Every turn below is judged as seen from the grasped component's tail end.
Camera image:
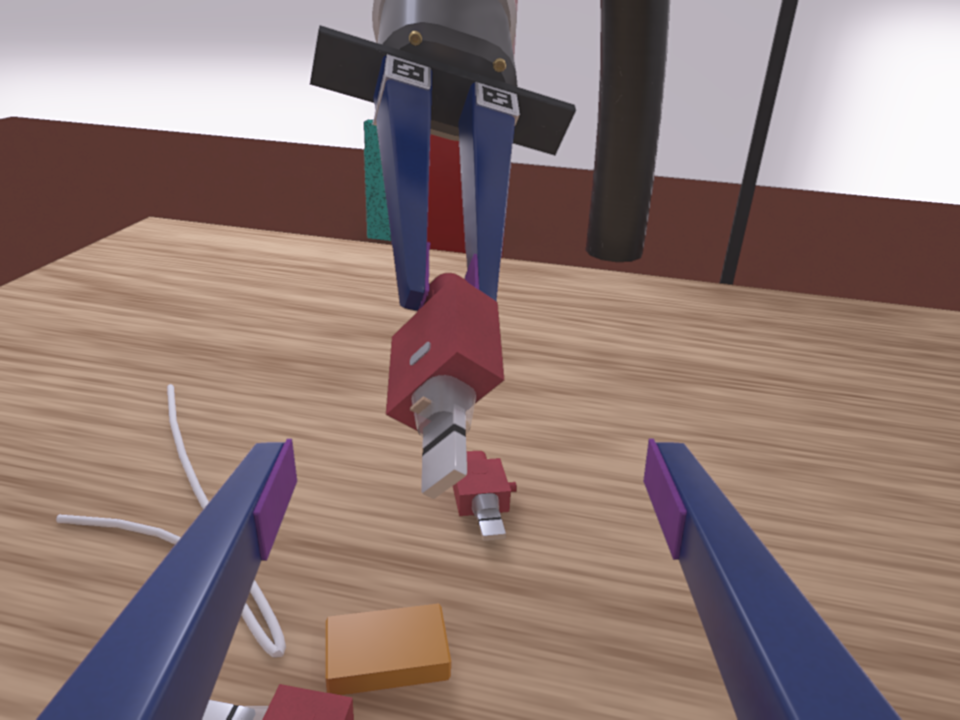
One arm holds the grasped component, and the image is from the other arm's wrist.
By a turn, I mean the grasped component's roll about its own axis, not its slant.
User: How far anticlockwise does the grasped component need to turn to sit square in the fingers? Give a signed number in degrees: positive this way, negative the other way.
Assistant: -22.7
